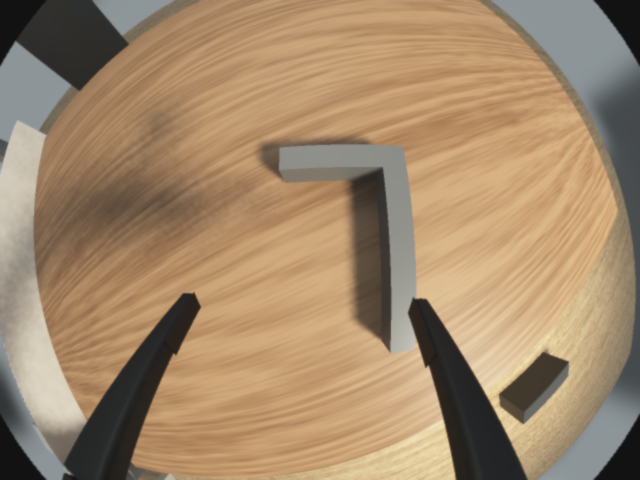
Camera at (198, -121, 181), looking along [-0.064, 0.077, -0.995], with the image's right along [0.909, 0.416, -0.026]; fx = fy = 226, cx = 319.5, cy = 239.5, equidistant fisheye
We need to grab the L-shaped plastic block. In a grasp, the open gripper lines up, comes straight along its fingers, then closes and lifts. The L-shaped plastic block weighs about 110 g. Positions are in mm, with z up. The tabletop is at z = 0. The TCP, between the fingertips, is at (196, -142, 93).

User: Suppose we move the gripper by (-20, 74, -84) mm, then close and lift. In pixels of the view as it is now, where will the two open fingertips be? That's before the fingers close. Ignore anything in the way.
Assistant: (271, 189) and (383, 190)

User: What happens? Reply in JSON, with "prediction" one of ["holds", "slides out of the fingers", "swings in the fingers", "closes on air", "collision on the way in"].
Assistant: {"prediction": "collision on the way in"}
